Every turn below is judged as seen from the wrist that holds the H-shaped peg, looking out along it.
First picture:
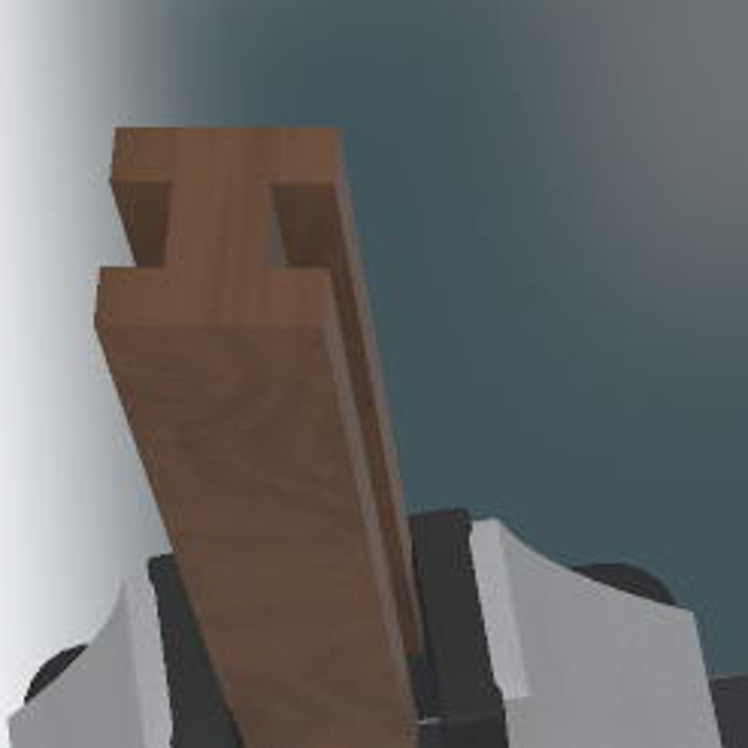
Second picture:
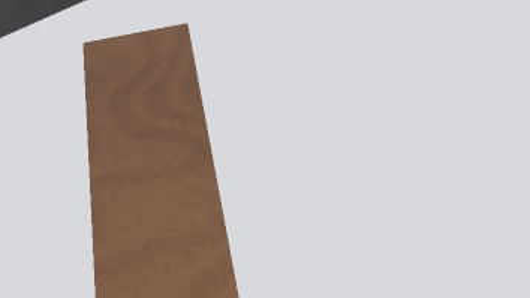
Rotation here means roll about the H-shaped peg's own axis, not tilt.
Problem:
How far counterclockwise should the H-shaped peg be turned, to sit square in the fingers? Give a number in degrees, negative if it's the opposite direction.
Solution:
-12
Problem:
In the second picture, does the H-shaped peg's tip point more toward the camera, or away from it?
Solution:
Away
